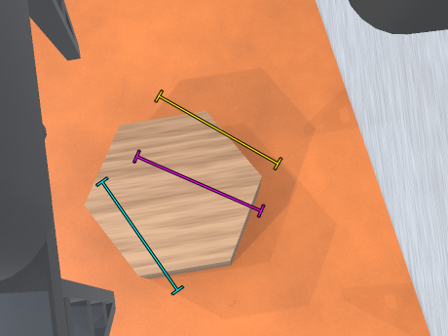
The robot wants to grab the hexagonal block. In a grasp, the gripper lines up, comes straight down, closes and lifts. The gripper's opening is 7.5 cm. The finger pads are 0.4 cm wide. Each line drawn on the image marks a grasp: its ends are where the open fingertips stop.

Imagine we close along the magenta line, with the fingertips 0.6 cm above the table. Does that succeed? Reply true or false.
false
